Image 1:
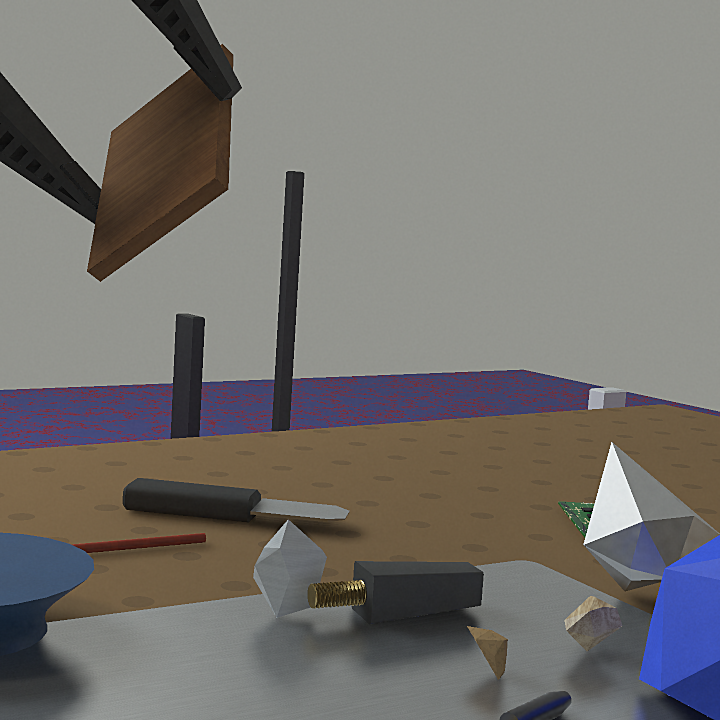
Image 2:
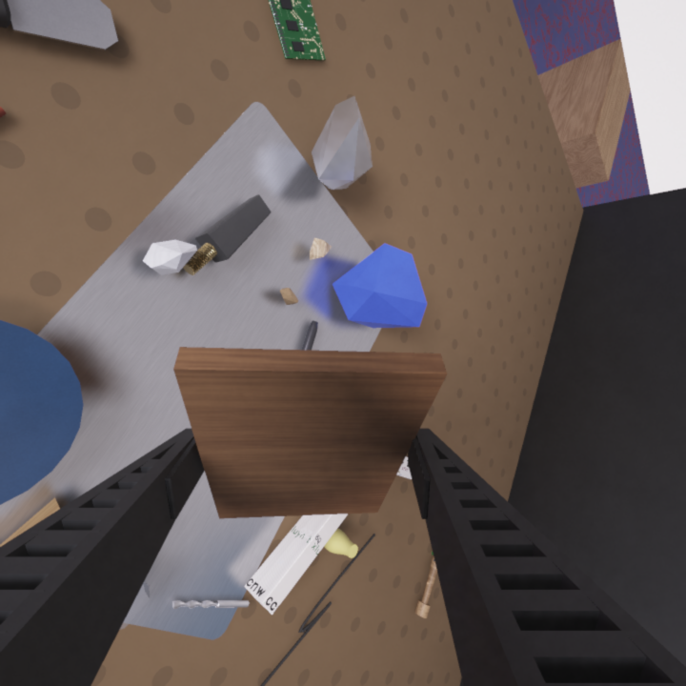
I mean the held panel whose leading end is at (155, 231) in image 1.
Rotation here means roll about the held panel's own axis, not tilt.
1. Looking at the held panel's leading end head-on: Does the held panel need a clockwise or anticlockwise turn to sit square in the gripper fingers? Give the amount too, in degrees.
5° anticlockwise
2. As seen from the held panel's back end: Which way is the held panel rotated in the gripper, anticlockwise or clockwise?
Anticlockwise
